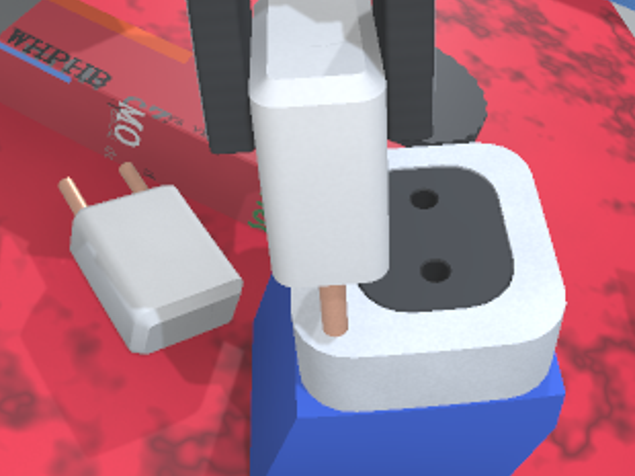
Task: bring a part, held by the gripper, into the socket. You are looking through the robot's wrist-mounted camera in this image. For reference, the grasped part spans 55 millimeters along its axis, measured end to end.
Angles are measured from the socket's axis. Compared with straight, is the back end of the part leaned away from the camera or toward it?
Away from the camera
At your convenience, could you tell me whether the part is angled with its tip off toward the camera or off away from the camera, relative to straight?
Toward
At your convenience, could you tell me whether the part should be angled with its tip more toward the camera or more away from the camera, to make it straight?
Away
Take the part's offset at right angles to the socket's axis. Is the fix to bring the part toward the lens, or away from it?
Away from the lens, 17 mm.
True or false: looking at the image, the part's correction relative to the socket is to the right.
True
